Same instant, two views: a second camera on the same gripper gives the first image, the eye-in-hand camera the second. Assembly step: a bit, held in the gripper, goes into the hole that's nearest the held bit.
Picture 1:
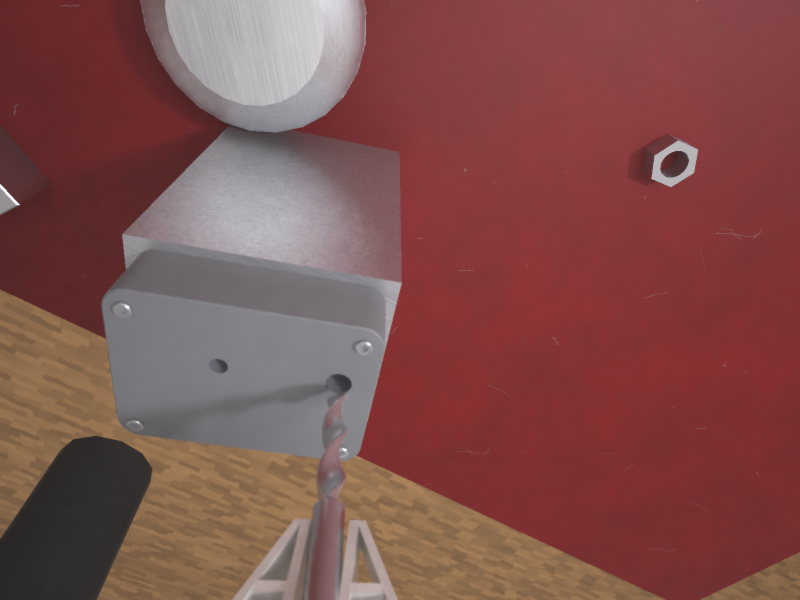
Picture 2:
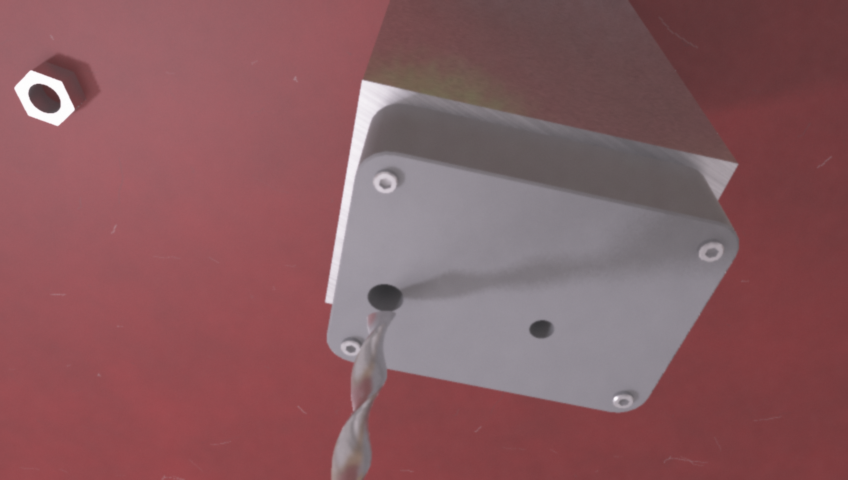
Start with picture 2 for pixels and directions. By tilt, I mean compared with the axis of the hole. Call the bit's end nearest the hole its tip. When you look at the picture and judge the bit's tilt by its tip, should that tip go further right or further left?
The tip should go further left.
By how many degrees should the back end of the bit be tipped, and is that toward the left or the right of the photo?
2°, toward the right.
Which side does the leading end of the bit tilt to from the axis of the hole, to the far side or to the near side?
near side
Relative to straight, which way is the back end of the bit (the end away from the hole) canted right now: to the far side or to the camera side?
Far side
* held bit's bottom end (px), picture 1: x=337, y=397
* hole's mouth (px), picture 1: x=338, y=384
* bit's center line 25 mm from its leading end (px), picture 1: x=332, y=463
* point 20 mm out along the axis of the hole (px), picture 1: x=330, y=441
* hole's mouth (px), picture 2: x=385, y=298
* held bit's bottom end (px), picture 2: x=381, y=316
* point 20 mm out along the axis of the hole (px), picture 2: x=373, y=373
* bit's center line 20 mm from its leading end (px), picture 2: x=362, y=408
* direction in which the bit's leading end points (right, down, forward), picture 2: [0.12, -0.71, 0.69]
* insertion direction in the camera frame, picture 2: [0.07, -0.58, 0.81]
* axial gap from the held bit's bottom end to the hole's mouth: 5 mm
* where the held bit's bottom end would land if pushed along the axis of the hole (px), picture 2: x=384, y=298
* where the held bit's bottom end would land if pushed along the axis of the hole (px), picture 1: x=339, y=383
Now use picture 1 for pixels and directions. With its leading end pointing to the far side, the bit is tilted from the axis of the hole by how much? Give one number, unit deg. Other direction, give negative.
+11
